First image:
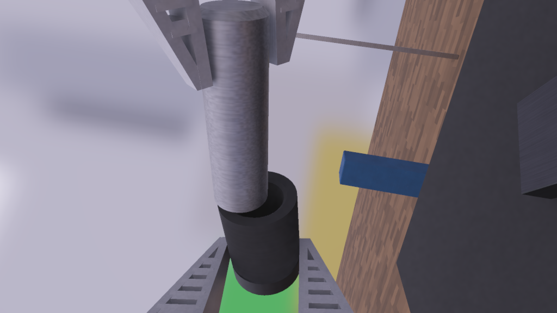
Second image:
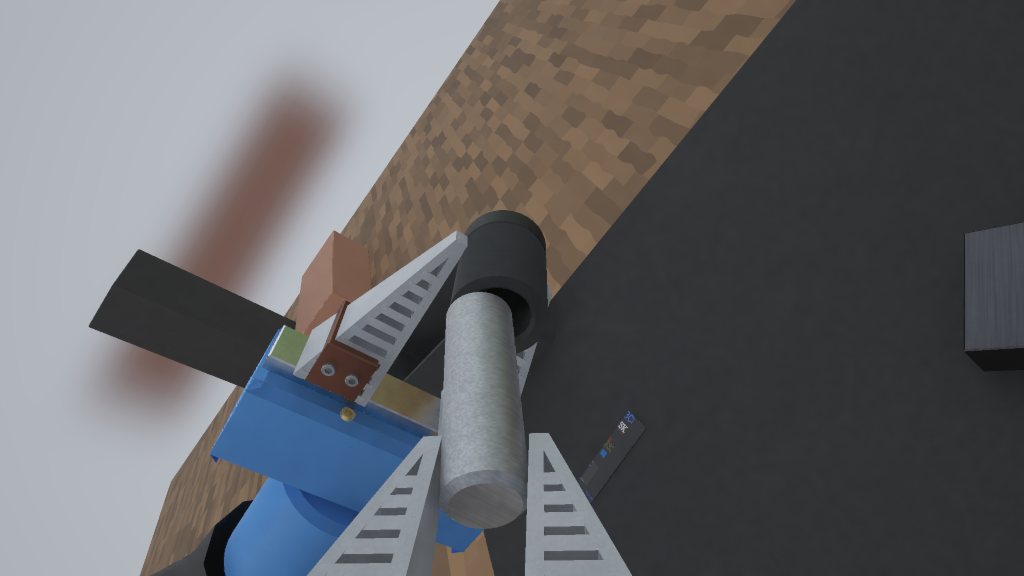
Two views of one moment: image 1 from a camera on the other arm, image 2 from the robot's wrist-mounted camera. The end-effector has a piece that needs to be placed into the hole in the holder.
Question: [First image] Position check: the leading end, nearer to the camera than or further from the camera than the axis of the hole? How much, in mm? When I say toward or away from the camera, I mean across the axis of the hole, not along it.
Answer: 0 mm
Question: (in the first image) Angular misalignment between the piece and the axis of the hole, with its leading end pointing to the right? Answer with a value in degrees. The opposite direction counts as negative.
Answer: -5.7
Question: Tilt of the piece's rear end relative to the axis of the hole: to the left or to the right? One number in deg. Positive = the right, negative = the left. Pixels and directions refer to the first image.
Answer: +5.7
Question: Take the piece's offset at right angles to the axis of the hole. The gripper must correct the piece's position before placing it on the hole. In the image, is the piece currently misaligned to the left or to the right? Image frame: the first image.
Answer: To the left
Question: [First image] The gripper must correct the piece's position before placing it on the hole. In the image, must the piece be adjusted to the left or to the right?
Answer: To the right
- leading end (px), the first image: (241, 197)
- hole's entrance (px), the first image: (257, 195)
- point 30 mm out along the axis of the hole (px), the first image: (246, 119)
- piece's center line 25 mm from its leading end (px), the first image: (238, 133)
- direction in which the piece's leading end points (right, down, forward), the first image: [-0.03, 0.82, 0.57]
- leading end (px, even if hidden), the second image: (479, 314)
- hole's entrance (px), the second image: (498, 317)
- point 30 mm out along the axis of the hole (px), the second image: (492, 394)
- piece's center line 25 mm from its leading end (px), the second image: (481, 379)
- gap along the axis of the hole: 1 mm
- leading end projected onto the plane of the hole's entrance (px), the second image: (479, 313)
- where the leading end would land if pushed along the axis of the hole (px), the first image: (241, 199)
